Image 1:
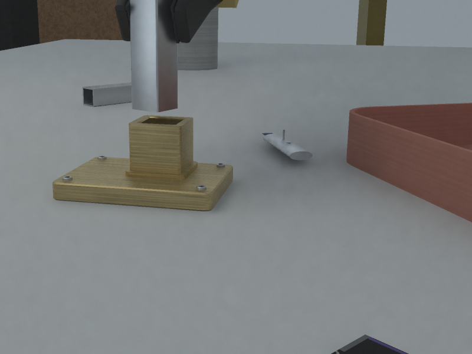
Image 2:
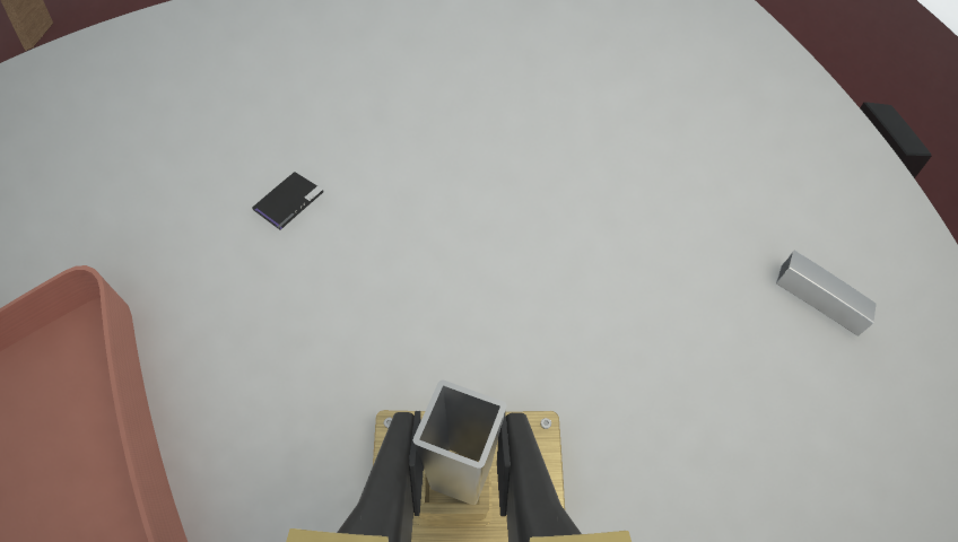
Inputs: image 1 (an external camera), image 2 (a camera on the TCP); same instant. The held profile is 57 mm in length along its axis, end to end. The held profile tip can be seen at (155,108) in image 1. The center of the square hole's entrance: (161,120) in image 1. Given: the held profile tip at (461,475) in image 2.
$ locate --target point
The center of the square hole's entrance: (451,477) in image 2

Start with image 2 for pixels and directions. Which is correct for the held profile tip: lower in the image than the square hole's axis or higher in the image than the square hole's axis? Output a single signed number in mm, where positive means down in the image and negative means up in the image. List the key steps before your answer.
Tip at (461,475), square hole at (451,477)
Gap along the axis ≈ 5.2 mm
Pushed straight in, it lands at (461,478)
Its miss has a component of 0.7 px down in the image
Scale that way ≈ 3.05 px/mm
Offset = 0.7 / 3.05 = 0.2 mm
=> 0.2
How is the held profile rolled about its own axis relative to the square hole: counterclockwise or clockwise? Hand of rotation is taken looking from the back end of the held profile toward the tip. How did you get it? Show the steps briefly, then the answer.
Across its tip, its midline runs from (438,466) to (484,483)
Matched to the square hole, that would run from (436,475) to (485,475)
So it's rolled about 21° clockwise
=> Clockwise
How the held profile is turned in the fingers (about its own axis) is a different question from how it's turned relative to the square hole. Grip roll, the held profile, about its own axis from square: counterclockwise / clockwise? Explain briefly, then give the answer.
Across its tip, its midline runs from (438,466) to (484,483)
Square in the fingers, that would run from (436,475) to (485,475)
So it's rolled about 21° clockwise
=> Clockwise
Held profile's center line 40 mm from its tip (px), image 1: (153,15)
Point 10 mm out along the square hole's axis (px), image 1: (161,98)
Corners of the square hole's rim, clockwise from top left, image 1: (138,122), (149,116), (184,118), (174,124)
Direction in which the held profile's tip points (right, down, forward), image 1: [-0.02, 0.97, 0.26]
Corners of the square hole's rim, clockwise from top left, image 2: (426,452), (477,452), (477,502), (424,502)
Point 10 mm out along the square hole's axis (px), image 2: (450,471)
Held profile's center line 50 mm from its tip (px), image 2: (460,432)
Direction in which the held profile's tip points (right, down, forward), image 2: [-0.03, 0.56, 0.83]
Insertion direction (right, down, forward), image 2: [-0.03, 0.56, 0.83]
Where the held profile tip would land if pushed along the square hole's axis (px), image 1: (155,120)
